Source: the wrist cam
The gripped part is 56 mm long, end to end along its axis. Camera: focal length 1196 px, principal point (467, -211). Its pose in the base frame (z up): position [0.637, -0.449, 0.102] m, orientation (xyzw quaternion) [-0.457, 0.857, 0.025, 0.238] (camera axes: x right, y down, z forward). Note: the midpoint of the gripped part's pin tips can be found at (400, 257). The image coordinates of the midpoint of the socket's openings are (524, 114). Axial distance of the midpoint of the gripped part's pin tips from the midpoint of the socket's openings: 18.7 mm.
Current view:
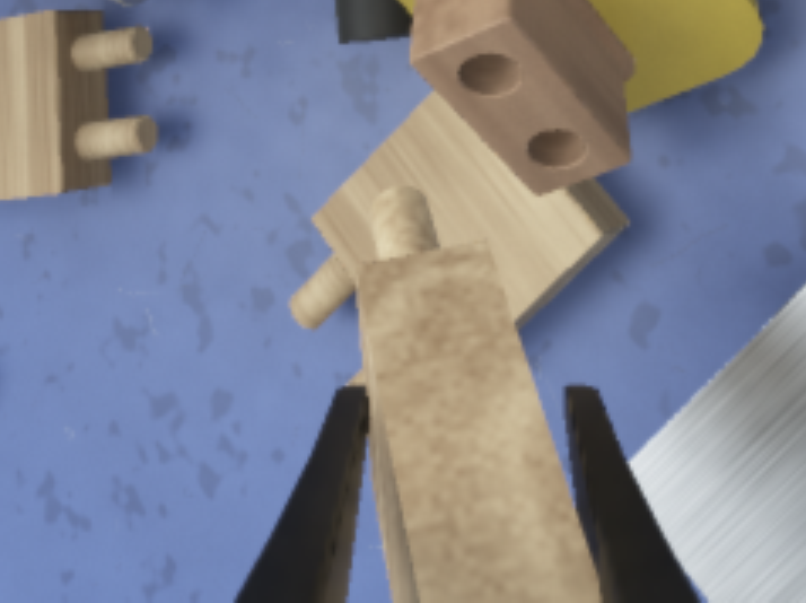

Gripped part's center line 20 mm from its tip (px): (433, 395)
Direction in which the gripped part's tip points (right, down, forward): [-0.23, -0.42, 0.88]
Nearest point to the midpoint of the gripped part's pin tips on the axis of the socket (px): (526, 234)
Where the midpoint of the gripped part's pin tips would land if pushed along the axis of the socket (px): (410, 136)
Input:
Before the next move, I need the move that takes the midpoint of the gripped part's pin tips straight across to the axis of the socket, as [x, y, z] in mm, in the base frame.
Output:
[-5.4, -15.2, -3.1]
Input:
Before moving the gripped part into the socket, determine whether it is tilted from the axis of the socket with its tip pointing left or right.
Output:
Left
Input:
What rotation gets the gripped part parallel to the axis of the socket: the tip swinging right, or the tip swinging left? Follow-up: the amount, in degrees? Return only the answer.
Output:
15° right
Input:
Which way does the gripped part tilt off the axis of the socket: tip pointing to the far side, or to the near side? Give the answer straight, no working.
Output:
Far side
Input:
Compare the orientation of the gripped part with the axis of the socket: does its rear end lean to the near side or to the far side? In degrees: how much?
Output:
9° to the near side
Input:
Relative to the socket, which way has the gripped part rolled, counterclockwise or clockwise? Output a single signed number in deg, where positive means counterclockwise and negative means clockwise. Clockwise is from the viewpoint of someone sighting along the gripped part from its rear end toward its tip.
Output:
-33
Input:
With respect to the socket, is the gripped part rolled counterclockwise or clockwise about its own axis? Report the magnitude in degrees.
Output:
33° clockwise
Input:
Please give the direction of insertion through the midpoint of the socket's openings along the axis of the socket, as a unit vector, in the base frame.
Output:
[0.76, -0.14, -0.64]
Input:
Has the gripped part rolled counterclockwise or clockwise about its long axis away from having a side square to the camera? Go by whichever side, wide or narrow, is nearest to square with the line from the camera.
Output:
Clockwise
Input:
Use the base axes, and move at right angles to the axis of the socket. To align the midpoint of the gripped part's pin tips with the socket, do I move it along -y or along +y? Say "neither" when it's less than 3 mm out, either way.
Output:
-y
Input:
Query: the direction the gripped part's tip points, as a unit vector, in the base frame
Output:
[0.78, 0.16, -0.60]
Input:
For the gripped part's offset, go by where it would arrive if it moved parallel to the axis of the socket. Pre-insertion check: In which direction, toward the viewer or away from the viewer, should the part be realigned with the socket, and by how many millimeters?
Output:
Toward the viewer, 5.5 mm
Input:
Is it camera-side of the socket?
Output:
No.
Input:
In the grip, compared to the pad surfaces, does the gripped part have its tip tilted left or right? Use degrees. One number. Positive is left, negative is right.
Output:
13
